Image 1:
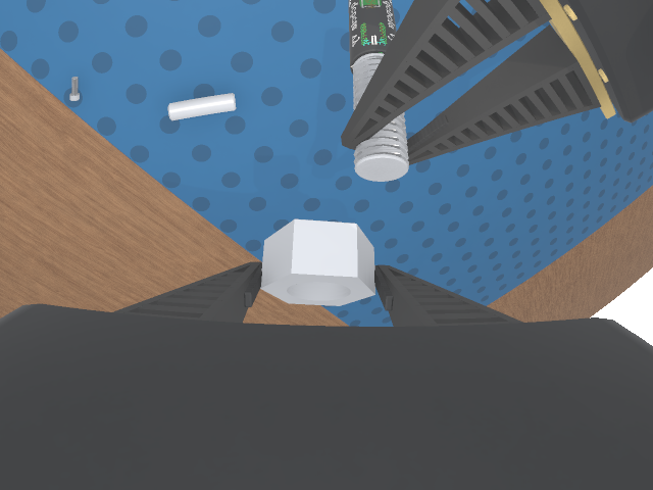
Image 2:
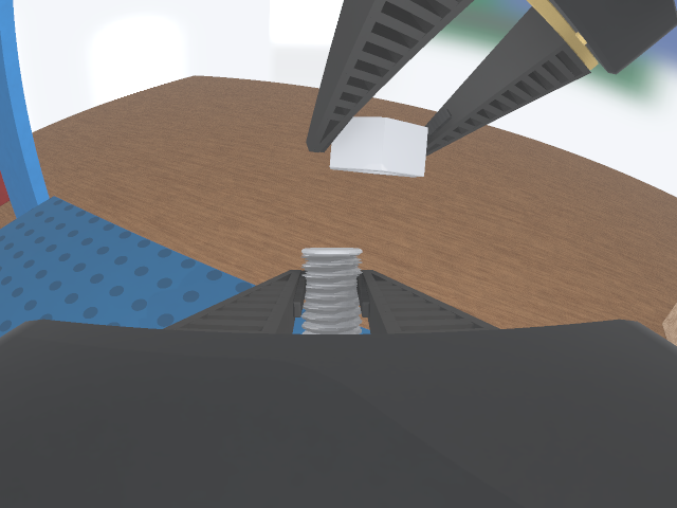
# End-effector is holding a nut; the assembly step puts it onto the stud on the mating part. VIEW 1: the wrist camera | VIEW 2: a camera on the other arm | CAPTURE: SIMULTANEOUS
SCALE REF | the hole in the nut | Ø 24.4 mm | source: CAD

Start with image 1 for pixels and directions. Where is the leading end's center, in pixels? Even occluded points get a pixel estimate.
[320, 243]

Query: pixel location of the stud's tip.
[381, 170]

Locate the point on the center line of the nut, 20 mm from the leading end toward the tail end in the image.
[318, 291]

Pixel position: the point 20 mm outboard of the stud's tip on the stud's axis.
[383, 214]

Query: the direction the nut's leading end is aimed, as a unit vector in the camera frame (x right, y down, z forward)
[0.02, -0.92, 0.40]

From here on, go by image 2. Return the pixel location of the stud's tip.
[331, 248]

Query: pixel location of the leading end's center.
[374, 172]

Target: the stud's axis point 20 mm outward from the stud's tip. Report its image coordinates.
[331, 196]

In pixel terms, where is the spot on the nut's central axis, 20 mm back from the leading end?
[378, 126]

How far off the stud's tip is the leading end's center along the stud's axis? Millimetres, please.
32.0 mm

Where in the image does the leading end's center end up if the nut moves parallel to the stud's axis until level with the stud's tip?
[374, 246]

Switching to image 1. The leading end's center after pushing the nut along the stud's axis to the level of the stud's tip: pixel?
[322, 171]

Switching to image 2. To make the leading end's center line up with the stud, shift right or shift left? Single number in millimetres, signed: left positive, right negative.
17.3

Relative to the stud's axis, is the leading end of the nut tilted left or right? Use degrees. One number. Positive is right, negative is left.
-5

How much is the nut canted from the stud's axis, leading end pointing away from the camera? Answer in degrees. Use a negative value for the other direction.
7

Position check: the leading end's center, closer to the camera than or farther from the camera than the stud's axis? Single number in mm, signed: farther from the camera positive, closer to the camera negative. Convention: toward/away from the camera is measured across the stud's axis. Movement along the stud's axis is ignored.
18.7

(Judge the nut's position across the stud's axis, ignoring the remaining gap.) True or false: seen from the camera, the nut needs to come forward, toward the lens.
True

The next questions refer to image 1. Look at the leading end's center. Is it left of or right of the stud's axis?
left

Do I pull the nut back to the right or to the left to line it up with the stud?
right
